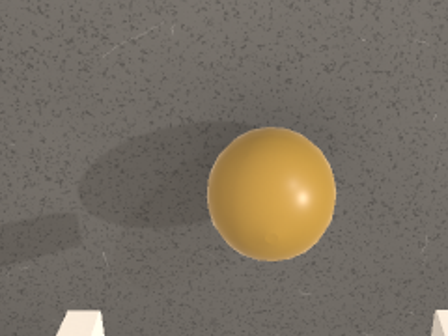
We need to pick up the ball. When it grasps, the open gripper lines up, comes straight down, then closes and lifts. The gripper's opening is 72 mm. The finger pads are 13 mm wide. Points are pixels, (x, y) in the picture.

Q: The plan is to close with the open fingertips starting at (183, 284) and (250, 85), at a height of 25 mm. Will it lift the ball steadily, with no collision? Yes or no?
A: No
